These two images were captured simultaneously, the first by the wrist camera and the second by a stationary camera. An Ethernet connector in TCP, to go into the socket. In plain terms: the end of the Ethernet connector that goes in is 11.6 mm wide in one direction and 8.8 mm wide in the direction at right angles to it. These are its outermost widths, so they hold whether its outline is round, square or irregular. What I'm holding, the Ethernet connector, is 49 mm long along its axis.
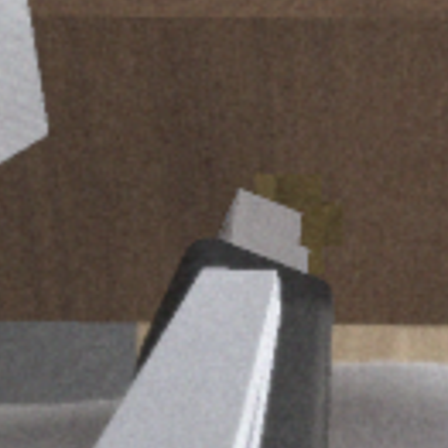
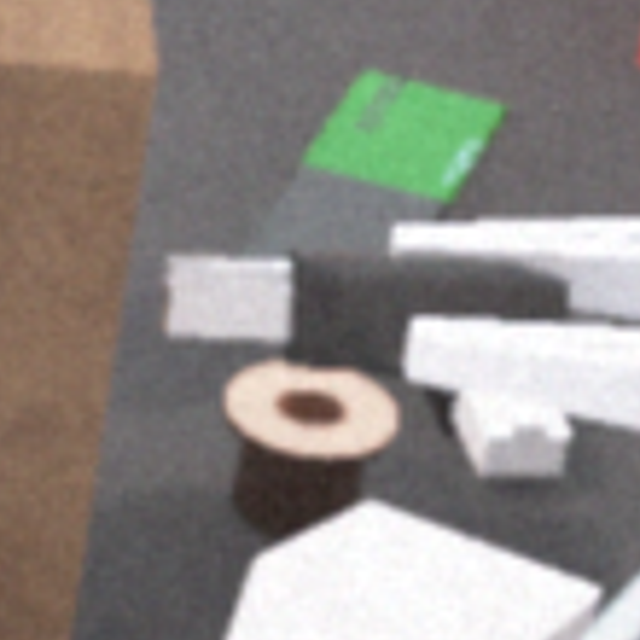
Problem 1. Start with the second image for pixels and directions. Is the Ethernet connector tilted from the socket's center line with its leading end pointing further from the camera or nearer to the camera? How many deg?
further, 4 deg
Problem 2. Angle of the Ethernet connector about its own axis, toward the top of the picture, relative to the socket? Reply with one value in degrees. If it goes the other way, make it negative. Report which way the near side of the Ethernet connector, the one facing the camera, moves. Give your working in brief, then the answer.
Across its leading end, its midline runs from (164, 337) to (168, 268)
Matched to the socket, that would run from (163, 332) to (168, 272)
So it's rolled about 25° toward the top of the picture
=> +25
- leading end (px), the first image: (247, 248)
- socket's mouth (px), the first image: (289, 224)
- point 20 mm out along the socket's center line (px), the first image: (267, 330)
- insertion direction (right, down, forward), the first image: [0.01, -0.43, 0.90]
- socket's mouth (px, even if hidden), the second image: (103, 268)
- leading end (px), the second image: (166, 303)
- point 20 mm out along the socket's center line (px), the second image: (262, 279)
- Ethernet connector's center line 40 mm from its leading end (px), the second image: (490, 318)
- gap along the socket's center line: 8.3 mm
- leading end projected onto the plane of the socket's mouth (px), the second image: (100, 298)
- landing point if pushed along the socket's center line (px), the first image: (257, 207)
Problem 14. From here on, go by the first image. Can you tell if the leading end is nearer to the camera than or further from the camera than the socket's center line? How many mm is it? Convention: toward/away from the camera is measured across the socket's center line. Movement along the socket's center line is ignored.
nearer, 1.1 mm
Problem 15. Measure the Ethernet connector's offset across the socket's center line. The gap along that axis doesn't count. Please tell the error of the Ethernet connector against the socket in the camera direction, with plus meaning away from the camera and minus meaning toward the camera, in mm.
-1.1 mm
